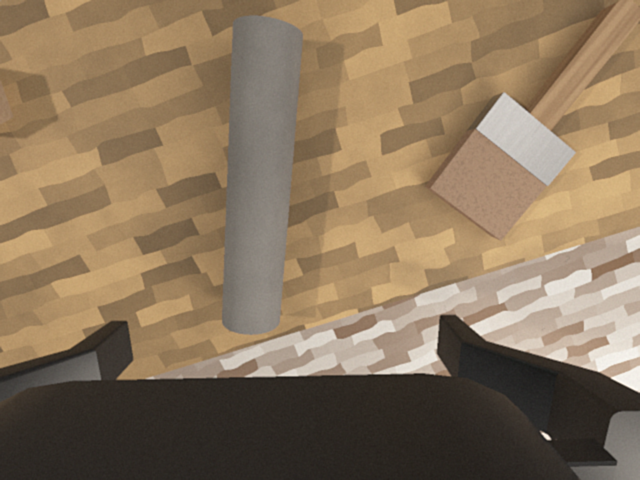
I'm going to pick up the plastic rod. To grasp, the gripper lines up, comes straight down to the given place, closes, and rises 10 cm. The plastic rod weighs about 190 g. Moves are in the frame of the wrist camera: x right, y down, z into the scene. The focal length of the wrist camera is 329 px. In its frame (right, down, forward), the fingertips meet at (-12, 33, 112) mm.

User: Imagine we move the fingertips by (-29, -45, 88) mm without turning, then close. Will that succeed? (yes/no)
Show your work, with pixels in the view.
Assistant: Open fingertips: (166, 222) and (338, 220)
Their height above the table: 30 mm
Way in: clear.
The fingers overlap it by 9 mm from their tips.
They meet a corner or a slope.
That's too steep for friction to hold.
Answer: no
